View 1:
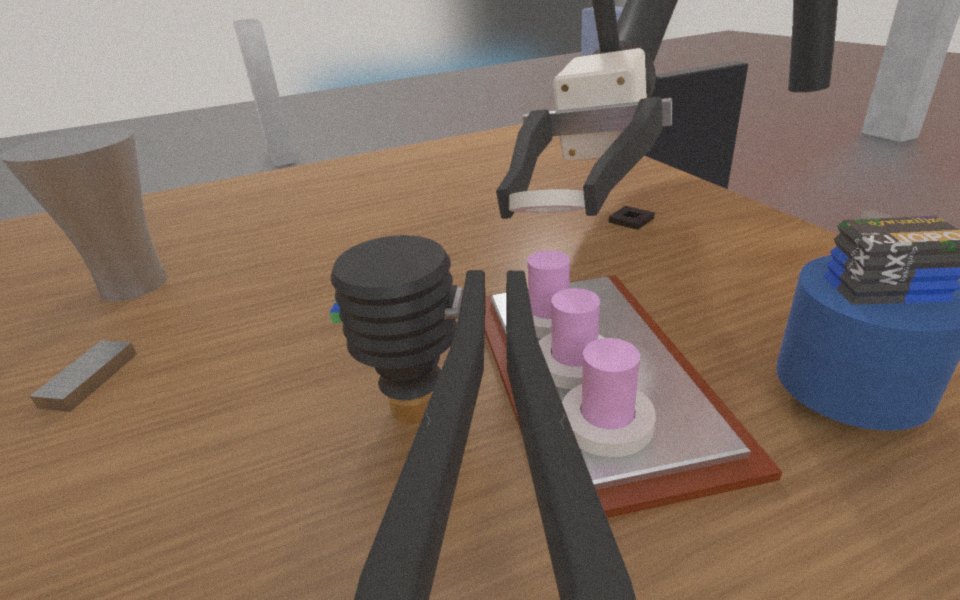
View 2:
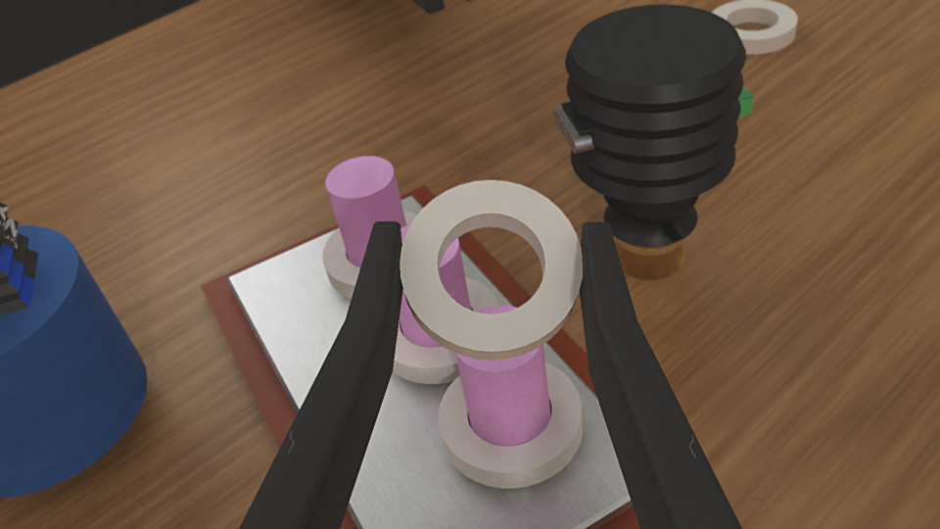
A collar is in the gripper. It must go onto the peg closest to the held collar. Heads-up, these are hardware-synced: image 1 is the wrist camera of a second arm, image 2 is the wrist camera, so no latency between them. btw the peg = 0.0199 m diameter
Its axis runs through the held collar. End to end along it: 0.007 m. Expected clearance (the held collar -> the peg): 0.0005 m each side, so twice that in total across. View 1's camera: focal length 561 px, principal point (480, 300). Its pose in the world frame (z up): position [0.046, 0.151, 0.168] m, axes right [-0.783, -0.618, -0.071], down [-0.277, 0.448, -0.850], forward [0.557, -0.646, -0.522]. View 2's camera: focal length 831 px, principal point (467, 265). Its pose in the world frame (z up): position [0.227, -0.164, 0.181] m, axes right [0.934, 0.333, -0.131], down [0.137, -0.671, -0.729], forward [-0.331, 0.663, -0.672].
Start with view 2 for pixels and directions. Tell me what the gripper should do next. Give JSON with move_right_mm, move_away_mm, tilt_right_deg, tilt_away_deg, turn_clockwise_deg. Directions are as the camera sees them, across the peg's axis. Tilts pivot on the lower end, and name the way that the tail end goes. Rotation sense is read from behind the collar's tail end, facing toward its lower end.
{"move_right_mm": -0.6, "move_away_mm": 4.6, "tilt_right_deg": -4, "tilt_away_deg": 27, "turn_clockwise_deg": 0}
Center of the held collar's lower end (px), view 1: (548, 209)
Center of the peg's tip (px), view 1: (548, 259)
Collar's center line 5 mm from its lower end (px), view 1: (548, 198)
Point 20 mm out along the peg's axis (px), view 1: (548, 220)
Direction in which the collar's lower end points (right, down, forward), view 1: [0.02, 1.00, 0.07]
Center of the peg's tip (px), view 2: (497, 337)
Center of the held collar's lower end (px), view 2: (490, 274)
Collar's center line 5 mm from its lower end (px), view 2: (491, 265)
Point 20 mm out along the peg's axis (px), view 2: (487, 272)
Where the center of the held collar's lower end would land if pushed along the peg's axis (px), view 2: (502, 352)
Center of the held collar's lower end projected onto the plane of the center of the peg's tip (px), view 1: (548, 255)
